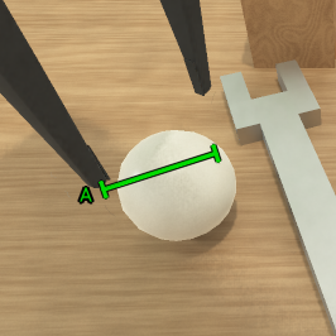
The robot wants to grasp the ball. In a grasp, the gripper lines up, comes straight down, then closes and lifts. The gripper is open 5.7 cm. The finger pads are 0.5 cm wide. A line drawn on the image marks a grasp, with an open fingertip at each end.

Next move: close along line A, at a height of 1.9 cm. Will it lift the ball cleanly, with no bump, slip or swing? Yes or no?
No
